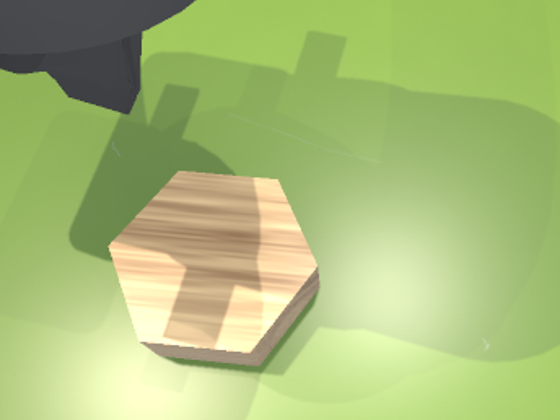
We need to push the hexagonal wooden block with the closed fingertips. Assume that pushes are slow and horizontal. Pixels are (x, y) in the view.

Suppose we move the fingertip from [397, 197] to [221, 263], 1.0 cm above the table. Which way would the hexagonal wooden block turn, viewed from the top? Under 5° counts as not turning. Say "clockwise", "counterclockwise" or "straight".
straight
